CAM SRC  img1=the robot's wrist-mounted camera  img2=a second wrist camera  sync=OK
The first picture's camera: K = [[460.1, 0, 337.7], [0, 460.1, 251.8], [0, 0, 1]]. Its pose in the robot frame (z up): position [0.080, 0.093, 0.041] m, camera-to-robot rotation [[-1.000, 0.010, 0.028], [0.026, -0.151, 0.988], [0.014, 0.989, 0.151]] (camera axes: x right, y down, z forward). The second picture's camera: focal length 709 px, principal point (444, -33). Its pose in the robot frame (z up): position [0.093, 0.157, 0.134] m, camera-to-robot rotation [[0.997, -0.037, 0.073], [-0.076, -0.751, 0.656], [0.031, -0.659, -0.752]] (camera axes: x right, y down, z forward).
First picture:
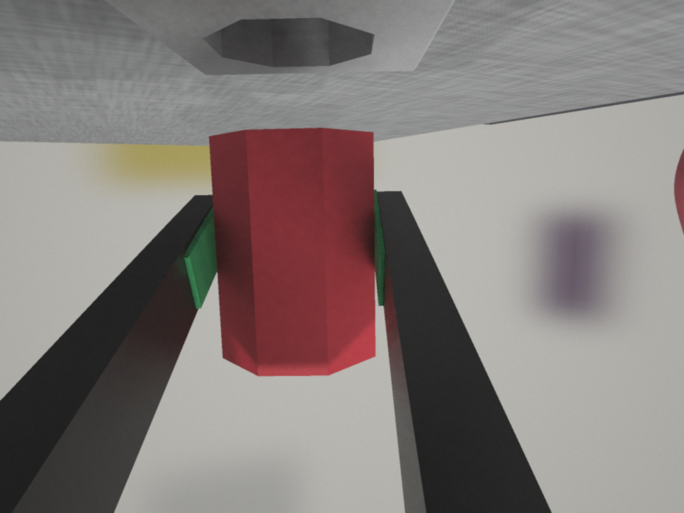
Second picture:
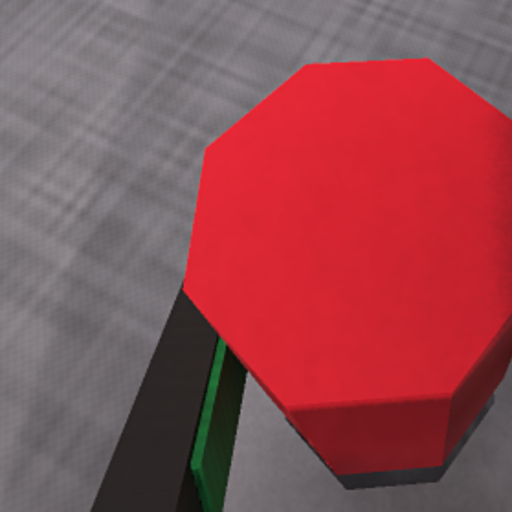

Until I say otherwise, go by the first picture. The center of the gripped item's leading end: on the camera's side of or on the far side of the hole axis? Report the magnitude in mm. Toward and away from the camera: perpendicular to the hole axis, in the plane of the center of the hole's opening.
camera's side, 0.2 mm
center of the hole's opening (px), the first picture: (292, 46)
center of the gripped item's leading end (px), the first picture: (294, 137)
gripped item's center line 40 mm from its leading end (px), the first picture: (301, 339)
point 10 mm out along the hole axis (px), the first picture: (294, 102)
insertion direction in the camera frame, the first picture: [-0.01, -0.99, -0.15]
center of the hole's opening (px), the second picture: (390, 362)
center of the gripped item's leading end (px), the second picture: (386, 333)
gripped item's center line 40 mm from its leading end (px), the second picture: (369, 209)
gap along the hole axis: 16.3 mm
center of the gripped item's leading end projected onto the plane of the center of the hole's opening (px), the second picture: (390, 363)
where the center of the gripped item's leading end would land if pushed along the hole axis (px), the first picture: (292, 46)
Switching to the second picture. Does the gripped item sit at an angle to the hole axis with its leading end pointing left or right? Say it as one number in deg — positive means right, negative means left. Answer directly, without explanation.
0.4
